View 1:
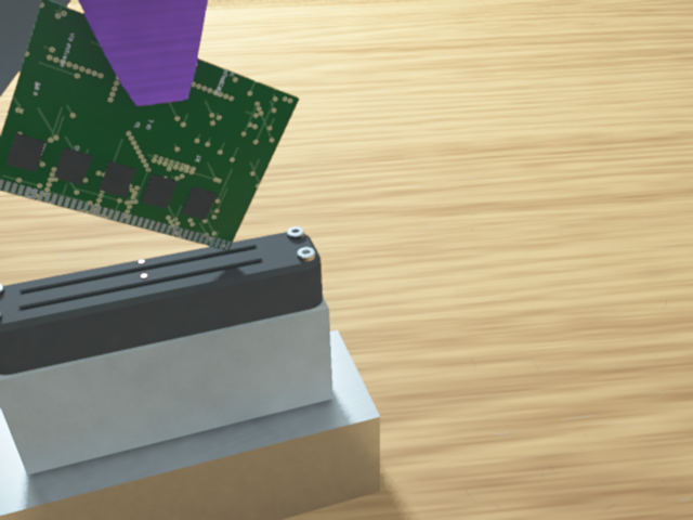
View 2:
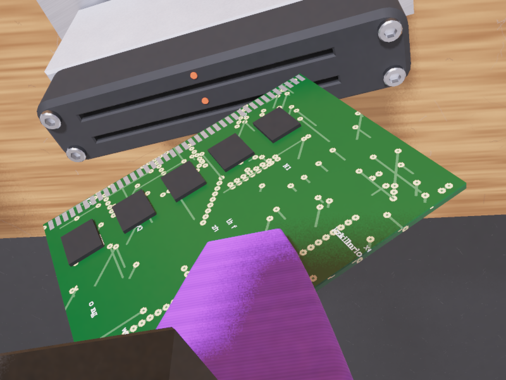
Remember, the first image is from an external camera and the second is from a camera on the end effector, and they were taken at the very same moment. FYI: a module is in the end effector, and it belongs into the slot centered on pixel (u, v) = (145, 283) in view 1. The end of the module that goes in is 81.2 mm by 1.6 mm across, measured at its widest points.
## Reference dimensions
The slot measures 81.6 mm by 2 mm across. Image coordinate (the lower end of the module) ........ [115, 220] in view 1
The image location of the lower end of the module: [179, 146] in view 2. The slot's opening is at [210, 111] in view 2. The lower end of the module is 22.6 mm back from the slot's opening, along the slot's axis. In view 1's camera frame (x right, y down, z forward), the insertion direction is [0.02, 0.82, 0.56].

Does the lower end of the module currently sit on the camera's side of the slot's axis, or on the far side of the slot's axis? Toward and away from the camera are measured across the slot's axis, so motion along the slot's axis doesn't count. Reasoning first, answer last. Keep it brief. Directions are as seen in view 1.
View 1: leading end at [115, 220], slot at [145, 283]
View 2: leading end at [179, 146], slot at [210, 111]
Let g be the gap along the axis, d the offset away from view 1's camera, and s the offset to the right in view 1
s ≈ -4.9 mm
In view 1 it looks 22.4 mm out along the axis: 0.83 g + 0.56 d + 0.01 s = 22.4
In view 2 it looks 10.5 mm out along the axis: 0.6 g - 0.71 d - 0.36 s = 10.5
Solving: g = 22.5 mm, d = 6.7 mm
Answer: far side

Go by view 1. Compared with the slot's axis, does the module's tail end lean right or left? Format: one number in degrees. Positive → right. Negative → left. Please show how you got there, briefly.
Leading end at [115, 220]
30 mm back along its center line: [146, 141]
If it were straight, that would be at [96, 138]
The difference has a component of 48.3 px right
At about 3.29 px/mm, that's 48.3 / 3.29 = 14.7 mm
Its tail end leans asin(14.7 / 30) = 29° that way, so its leading end points left
Answer: 29
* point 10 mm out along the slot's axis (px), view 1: [140, 259]
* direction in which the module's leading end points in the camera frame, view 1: [-0.44, 0.82, 0.37]
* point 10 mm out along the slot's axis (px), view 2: [208, 131]
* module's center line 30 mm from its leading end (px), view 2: [225, 207]
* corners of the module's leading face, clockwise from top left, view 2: [49, 220], [294, 76], [295, 80], [52, 224]
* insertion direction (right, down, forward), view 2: [0.00, -0.71, 0.70]
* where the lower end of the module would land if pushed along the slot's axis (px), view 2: [186, 98]
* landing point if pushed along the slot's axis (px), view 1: [128, 276]
